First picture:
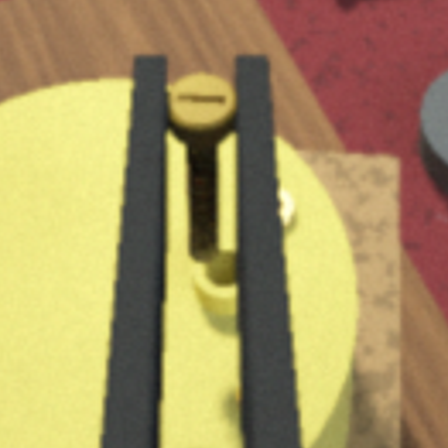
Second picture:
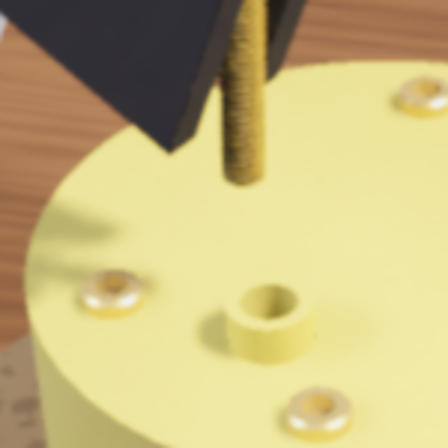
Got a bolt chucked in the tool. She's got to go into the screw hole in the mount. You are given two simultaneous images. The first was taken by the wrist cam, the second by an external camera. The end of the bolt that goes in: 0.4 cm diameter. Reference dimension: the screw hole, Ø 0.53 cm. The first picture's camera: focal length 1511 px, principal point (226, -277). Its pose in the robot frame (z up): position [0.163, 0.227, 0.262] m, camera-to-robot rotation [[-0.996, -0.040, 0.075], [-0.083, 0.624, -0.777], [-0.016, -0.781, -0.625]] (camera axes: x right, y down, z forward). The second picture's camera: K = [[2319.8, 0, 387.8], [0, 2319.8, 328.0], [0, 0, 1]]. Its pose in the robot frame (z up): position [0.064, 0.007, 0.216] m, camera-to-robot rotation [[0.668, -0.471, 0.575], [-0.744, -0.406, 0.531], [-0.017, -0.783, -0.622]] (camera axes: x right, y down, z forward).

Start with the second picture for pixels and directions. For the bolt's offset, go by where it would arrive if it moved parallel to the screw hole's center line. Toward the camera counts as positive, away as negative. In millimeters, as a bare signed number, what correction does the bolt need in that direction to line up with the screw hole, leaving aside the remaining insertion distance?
4.4
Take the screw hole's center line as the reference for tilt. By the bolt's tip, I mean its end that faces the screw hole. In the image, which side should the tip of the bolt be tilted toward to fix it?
Right
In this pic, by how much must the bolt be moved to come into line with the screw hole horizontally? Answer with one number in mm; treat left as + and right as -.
-1.5 mm
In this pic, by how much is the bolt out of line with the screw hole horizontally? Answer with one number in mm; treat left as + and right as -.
+1.5 mm
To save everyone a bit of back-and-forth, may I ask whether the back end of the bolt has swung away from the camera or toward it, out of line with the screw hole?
Toward
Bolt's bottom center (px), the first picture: (203, 250)
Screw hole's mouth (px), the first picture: (224, 268)
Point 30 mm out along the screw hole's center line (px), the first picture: (220, 119)
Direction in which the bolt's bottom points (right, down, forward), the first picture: [0.00, 0.82, 0.57]
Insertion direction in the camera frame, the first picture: [0.02, 0.78, 0.62]
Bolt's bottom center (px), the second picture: (243, 175)
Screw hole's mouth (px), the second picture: (269, 301)
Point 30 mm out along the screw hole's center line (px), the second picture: (251, 3)
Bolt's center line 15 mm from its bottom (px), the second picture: (240, 29)
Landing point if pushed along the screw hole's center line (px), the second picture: (250, 272)
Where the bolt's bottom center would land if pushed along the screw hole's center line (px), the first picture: (205, 299)
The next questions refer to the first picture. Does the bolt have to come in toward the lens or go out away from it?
out
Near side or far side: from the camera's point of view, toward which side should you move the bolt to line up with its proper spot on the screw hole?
Far side
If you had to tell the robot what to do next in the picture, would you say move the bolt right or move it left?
I'd say move it right.
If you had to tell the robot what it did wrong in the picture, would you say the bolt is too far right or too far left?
I'd say it's too far left.
